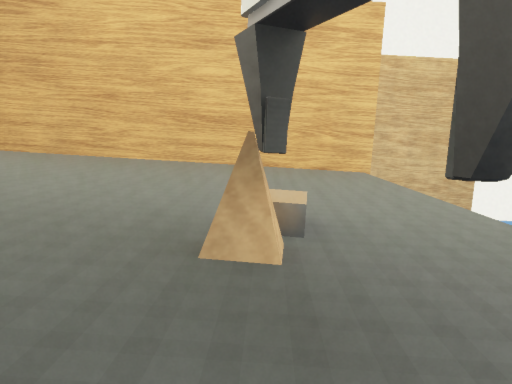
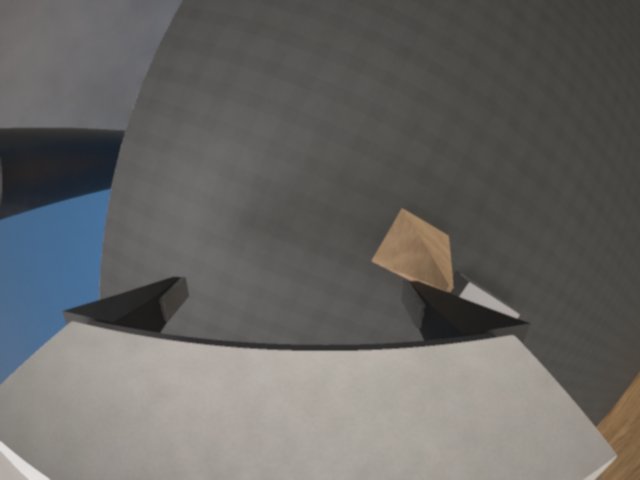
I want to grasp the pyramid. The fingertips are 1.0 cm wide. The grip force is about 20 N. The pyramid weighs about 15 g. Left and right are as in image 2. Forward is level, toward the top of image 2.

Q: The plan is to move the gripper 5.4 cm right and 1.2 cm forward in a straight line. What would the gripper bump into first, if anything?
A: The pyramid
